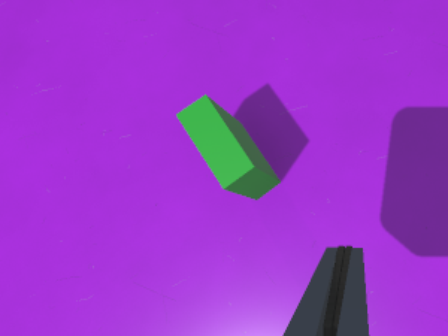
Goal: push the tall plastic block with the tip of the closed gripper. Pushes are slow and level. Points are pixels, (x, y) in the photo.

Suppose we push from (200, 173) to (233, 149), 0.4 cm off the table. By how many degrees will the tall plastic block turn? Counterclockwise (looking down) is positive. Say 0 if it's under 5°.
-23

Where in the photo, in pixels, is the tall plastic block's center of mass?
(233, 151)

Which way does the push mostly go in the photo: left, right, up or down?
right
